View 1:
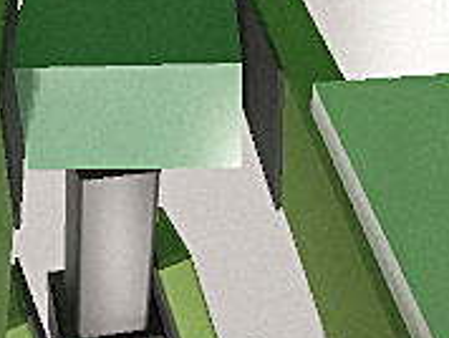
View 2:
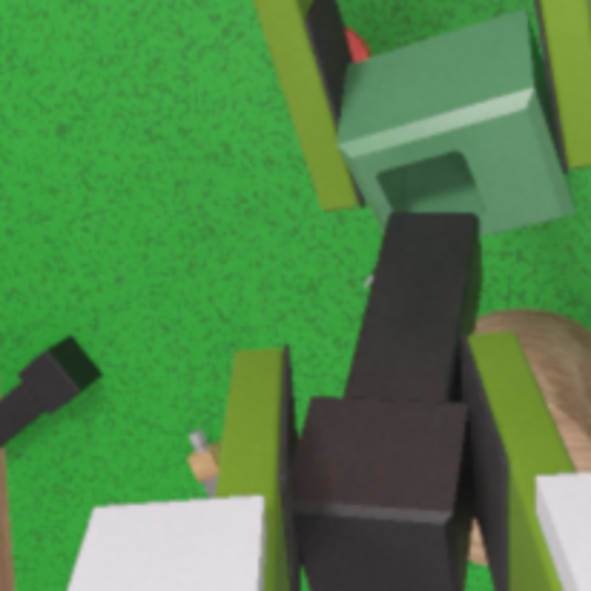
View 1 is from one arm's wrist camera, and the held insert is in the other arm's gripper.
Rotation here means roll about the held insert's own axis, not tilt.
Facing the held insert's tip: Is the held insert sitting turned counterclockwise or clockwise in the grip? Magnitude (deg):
clockwise, 5°
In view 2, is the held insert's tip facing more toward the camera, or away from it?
away
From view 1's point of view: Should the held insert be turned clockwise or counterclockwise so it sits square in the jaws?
counterclockwise
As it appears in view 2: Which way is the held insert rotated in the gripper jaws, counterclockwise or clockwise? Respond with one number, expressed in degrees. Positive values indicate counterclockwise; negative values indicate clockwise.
+5
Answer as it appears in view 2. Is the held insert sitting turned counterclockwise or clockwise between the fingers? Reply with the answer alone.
counterclockwise
